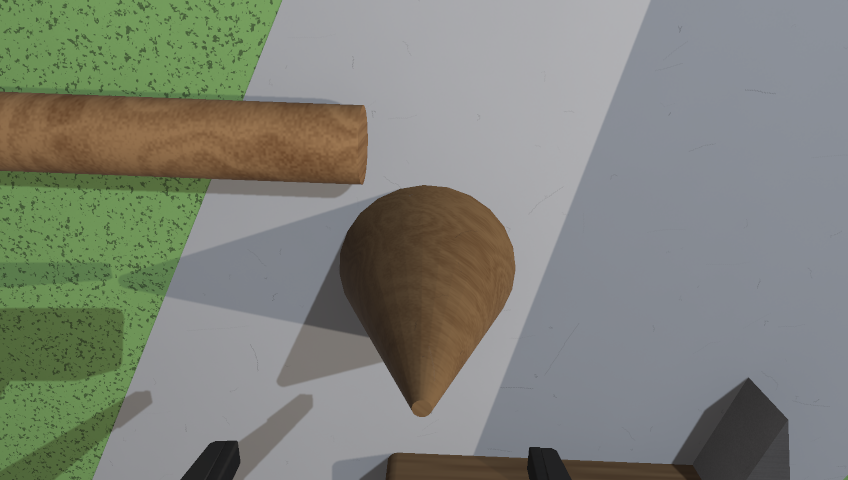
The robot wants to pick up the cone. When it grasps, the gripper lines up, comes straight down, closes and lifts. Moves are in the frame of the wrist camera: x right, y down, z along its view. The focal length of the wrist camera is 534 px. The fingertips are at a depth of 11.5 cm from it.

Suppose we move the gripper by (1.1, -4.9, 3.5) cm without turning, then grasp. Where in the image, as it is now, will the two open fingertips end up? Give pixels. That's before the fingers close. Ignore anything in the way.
(322, 227) and (542, 230)

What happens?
The fingers miss it, and close on air.
